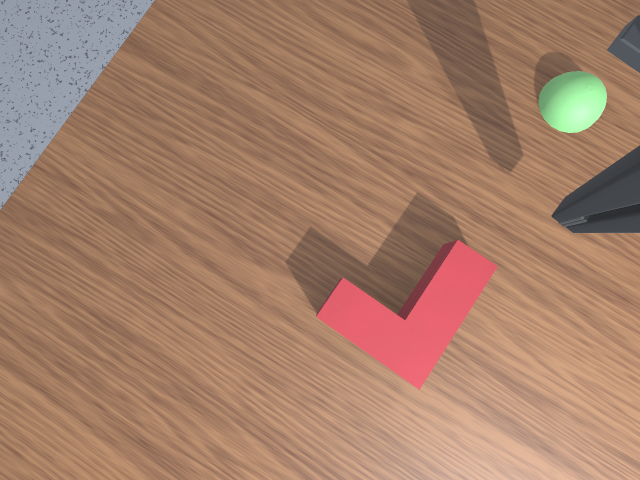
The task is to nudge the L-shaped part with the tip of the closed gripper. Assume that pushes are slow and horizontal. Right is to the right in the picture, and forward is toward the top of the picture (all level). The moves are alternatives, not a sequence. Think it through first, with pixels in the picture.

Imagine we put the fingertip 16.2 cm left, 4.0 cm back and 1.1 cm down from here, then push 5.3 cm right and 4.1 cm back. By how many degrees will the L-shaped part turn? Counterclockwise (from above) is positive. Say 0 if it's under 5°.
Center of mass: (407, 313)
Path: (287, 285) to (378, 357)
Looking along the push, its line passes 3.1 cm right of the center of mass.
Pushing on the right turns it counterclockwise.
Answer: 30

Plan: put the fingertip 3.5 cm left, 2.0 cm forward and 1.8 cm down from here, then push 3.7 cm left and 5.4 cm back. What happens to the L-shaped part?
Center of mass: (407, 313)
Path: (490, 189) to (433, 275)
Looking along the push, its line passes 0.1 cm left of the center of mass.
That leaves almost no lever to turn it.
Answer: It slides along with almost no turn.

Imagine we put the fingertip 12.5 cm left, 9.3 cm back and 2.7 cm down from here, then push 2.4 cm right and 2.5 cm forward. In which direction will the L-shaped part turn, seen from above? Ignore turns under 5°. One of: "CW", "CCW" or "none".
Center of mass: (407, 313)
Path: (348, 371) to (387, 330)
The line of the push goes through the center of mass.
That leaves almost no lever to turn it.
Answer: none

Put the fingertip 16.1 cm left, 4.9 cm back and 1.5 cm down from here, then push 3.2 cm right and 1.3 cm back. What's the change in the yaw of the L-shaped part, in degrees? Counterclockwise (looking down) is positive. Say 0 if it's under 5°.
Center of mass: (407, 313)
Path: (290, 300) to (343, 322)
Looking along the push, its line passes 1.9 cm right of the center of mass.
Pushing on the right turns it counterclockwise.
Answer: 8

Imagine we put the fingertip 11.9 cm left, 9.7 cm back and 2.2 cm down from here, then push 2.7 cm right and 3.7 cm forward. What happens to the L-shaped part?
Center of mass: (407, 313)
Path: (358, 380) to (401, 318)
The line of the push goes through the center of mass.
That leaves almost no lever to turn it.
Answer: It slides along with almost no turn.

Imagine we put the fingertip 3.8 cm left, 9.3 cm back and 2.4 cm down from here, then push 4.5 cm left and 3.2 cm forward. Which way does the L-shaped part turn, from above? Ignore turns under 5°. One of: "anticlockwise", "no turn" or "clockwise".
Center of mass: (407, 313)
Path: (490, 373) to (416, 320)
The line of the push goes through the center of mass.
That leaves almost no lever to turn it.
Answer: no turn
